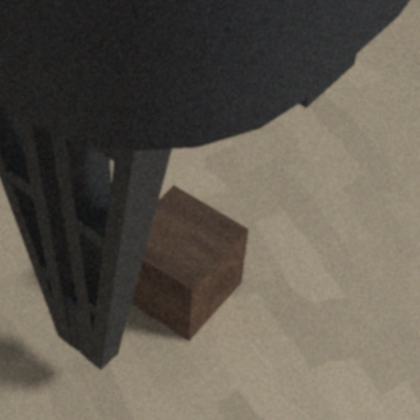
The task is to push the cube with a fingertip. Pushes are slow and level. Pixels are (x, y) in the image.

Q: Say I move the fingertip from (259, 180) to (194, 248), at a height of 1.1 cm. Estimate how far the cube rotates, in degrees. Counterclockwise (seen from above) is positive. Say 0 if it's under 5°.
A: 0
